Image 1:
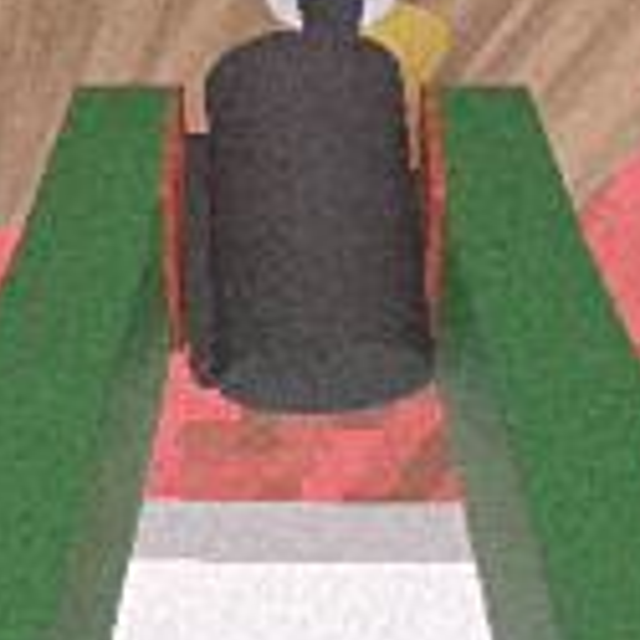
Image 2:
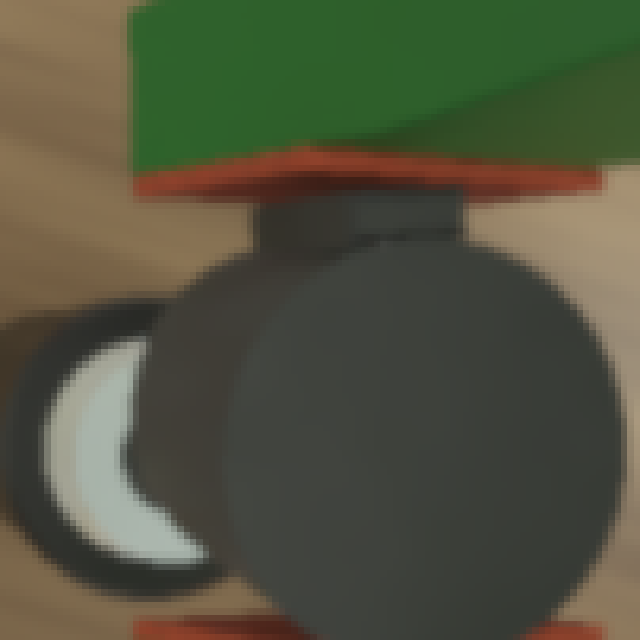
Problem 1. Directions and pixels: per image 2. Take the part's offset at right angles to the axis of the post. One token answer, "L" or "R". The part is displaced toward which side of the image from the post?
R
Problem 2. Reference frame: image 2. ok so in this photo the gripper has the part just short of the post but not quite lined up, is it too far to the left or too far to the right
too far to the right
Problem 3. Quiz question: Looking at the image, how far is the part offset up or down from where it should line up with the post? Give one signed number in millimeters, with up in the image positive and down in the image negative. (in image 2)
+3.2 mm
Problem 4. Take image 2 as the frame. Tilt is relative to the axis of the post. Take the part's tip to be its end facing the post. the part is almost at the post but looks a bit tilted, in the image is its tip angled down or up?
its tip is angled up.
